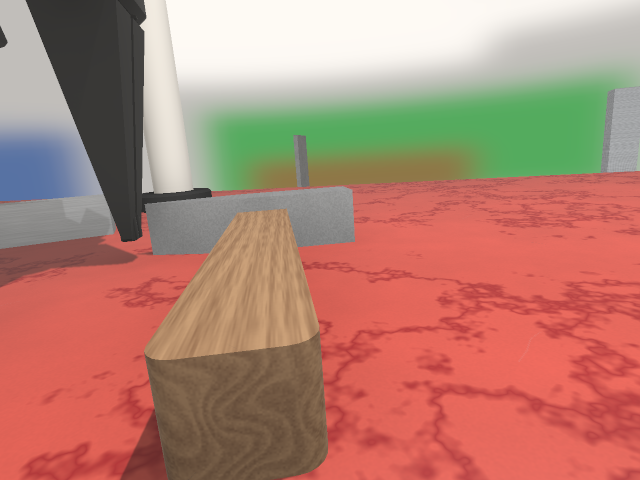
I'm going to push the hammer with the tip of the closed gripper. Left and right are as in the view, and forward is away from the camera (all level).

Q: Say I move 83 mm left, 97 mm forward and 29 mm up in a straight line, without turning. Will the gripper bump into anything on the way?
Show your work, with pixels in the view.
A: Path of the gripper's tip: [132, 239] to [81, 184]
Height above the table: 12 mm to 41 mm
Nothing is in the way.
Answer: No.
